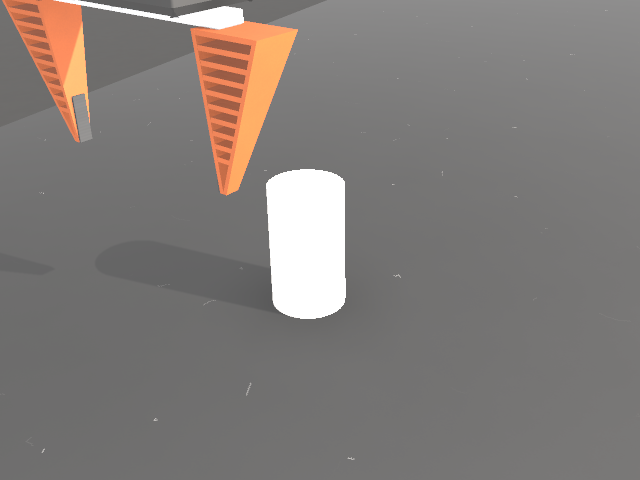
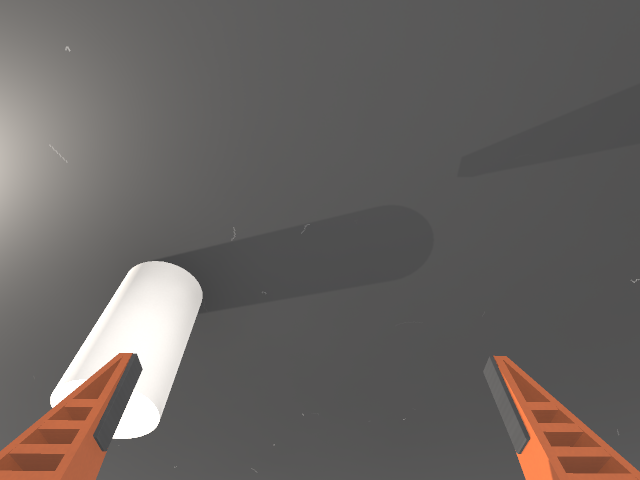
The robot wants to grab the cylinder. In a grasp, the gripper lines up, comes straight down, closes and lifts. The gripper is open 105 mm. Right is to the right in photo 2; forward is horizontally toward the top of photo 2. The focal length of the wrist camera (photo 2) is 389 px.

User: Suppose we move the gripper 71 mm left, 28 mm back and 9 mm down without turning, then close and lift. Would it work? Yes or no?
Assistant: Yes
